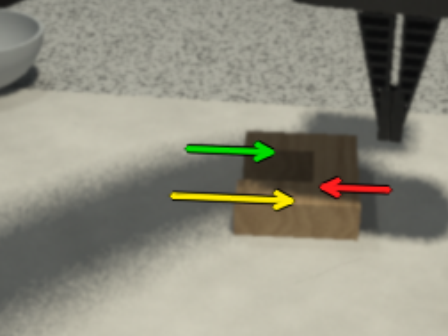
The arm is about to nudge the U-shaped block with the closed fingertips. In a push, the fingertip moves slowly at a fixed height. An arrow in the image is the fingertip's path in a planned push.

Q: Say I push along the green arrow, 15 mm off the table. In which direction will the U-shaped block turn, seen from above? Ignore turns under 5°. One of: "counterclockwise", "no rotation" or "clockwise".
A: clockwise
